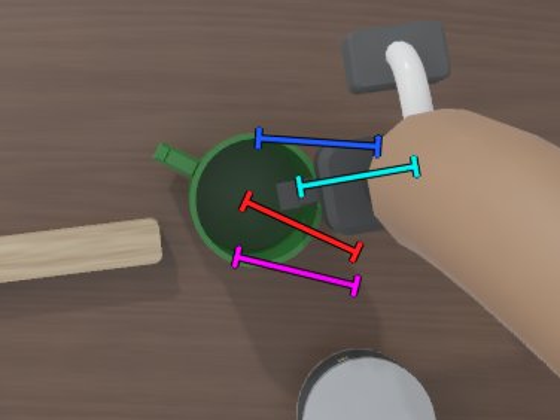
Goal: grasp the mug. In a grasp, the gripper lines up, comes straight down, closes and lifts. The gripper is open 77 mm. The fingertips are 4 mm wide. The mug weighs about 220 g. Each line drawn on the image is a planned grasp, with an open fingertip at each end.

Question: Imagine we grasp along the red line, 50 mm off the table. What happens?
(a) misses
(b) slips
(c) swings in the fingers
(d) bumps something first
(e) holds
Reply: e
